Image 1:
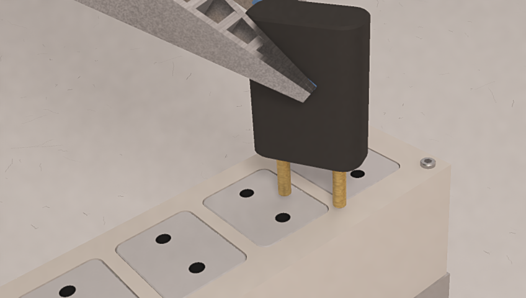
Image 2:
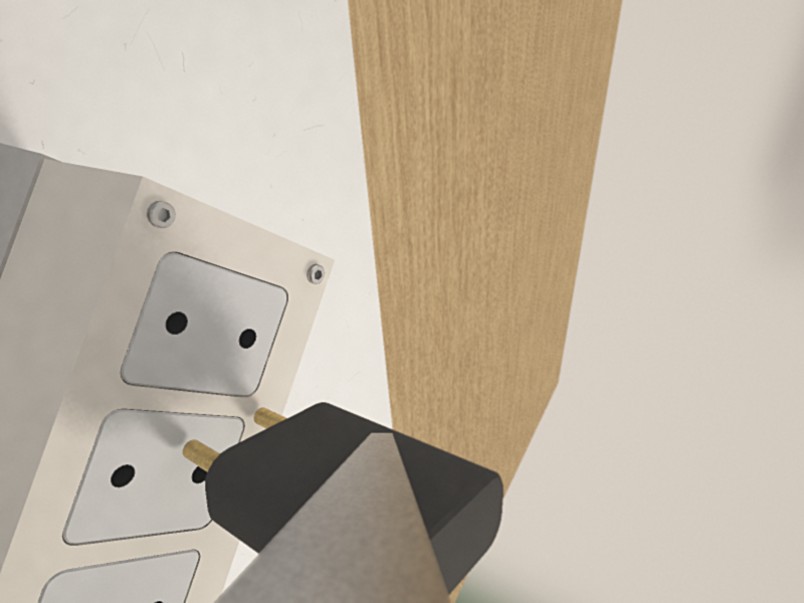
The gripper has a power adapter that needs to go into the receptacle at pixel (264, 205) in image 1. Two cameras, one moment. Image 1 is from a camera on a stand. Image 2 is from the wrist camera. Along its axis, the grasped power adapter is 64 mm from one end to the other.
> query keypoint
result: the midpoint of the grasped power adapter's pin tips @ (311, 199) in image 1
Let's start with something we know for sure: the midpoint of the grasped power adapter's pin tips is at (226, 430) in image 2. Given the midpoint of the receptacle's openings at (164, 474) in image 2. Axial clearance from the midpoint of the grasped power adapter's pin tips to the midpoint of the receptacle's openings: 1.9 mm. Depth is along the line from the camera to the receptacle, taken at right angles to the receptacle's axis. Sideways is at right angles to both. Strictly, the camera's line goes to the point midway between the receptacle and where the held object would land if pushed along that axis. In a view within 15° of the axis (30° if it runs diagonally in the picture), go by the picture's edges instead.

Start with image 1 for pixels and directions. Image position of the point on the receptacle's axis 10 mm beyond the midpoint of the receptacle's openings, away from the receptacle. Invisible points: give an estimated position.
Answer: (261, 180)

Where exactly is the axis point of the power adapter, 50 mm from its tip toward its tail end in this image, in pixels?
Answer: (307, 57)

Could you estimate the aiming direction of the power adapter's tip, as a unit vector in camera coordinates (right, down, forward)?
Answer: [0.06, 0.85, 0.52]

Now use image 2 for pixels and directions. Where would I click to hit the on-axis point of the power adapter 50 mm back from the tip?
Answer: (390, 519)

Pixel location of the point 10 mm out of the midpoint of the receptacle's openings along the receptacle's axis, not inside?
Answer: (188, 494)

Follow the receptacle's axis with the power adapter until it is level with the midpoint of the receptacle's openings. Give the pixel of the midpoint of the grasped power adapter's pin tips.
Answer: (222, 427)

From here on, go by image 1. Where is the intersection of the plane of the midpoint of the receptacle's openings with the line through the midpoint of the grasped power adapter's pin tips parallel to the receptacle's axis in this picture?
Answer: (312, 204)

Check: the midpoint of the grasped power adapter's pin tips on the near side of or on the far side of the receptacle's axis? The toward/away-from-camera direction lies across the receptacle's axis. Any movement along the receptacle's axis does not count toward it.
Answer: Near side

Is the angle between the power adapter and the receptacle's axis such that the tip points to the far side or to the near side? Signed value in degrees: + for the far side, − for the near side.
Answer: -1

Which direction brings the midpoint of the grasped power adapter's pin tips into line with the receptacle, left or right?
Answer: Left

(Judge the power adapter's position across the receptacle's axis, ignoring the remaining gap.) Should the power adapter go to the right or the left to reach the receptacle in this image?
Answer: The left

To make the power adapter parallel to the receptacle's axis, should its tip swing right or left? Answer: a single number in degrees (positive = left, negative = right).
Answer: -3

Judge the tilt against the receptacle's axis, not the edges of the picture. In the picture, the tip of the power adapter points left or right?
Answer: left

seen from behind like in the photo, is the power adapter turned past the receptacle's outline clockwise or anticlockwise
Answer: anticlockwise

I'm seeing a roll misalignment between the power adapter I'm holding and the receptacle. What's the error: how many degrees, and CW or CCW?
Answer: 27° CCW

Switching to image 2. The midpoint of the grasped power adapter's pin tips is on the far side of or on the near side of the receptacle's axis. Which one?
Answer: Far side

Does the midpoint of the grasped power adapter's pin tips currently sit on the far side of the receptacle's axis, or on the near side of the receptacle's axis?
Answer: Far side
